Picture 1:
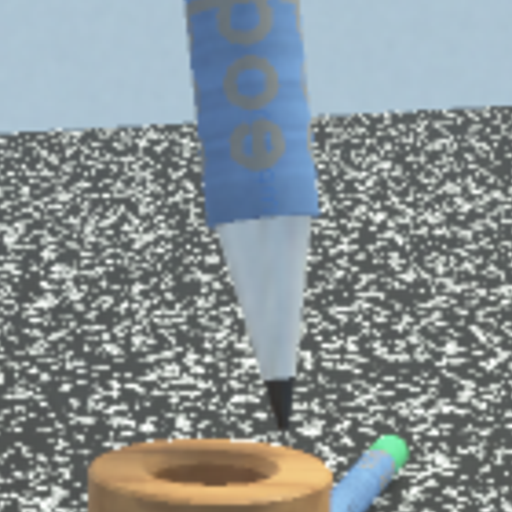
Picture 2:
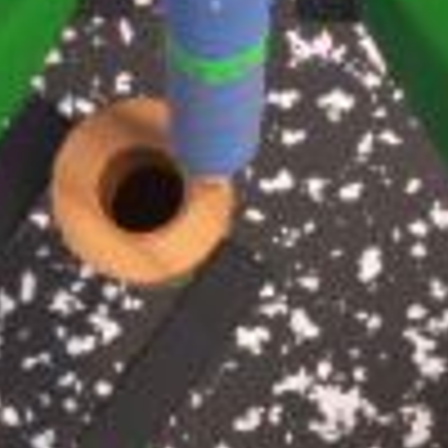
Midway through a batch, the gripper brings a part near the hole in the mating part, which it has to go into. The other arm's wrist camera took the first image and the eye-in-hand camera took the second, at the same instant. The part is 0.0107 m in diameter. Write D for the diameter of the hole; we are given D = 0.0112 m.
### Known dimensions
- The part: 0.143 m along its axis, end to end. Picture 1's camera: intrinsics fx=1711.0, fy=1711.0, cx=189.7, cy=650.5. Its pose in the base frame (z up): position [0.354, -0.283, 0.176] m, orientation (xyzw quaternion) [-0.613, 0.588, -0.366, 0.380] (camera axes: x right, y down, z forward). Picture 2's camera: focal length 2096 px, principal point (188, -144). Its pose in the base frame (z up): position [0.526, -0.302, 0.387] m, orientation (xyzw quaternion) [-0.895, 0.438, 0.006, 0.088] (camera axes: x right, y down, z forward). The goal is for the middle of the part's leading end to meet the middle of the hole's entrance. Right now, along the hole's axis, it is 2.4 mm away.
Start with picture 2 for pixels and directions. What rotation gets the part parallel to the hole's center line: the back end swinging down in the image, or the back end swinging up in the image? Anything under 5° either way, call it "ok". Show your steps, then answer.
Leading end at (213, 184)
50 mm back along its center line: (215, 39)
If it were straight, that would be at (208, 151)
The difference has a component of 112.6 px up in the image
At about 9.71 px/mm, that's 112.6 / 9.71 = 11.6 mm
Its back end leans asin(11.6 / 50) = 13° that way, so its leading end points down in the image
Final answer: Down
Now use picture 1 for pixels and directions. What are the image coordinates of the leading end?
(284, 429)
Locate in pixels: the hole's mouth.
(210, 467)
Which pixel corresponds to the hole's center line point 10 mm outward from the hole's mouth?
(212, 361)
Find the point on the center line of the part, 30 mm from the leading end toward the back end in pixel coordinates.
(252, 111)
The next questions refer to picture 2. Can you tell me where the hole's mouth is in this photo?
(140, 189)
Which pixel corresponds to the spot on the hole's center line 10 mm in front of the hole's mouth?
(136, 183)
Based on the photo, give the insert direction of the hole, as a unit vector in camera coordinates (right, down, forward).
[0.02, 0.22, 0.98]
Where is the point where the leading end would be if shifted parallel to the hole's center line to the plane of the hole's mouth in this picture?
(213, 185)
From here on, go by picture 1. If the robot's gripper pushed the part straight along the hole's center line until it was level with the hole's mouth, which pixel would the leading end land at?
(283, 453)
